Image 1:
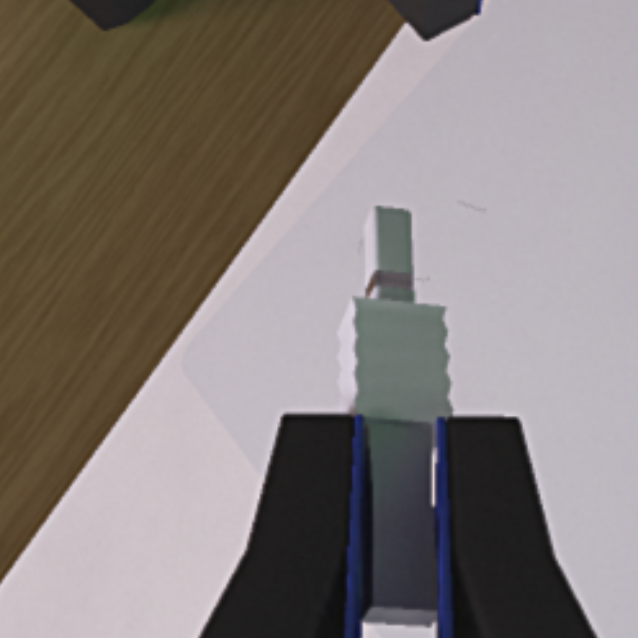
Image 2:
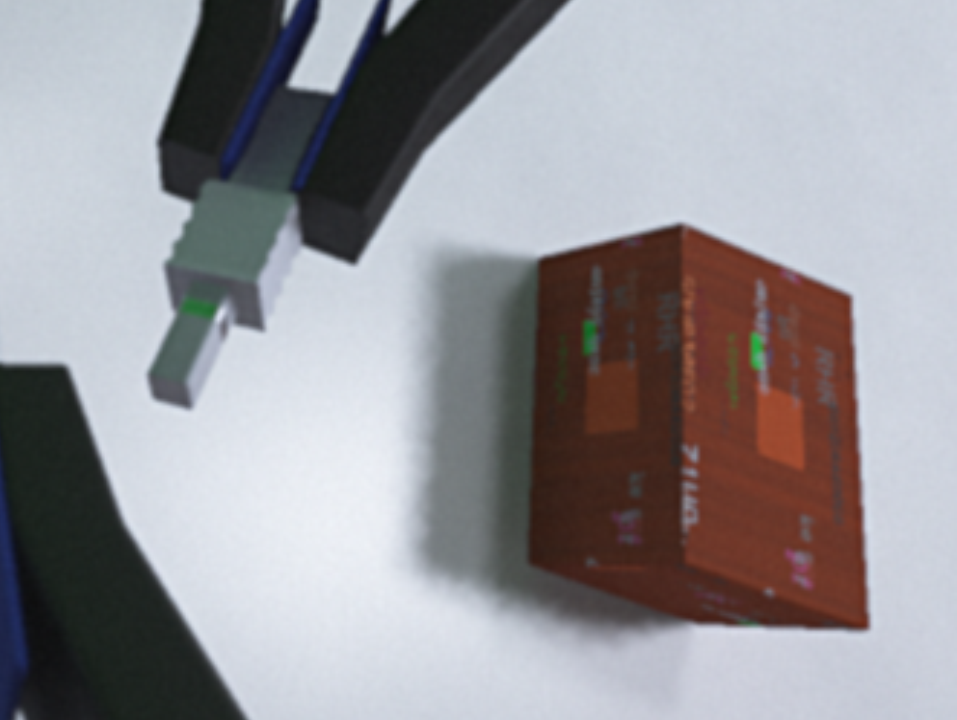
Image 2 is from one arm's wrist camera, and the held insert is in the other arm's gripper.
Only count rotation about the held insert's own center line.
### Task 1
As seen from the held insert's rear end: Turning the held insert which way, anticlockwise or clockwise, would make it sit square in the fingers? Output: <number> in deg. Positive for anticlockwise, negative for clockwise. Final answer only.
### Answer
14

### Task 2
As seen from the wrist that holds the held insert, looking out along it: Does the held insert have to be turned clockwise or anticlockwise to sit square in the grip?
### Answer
anticlockwise
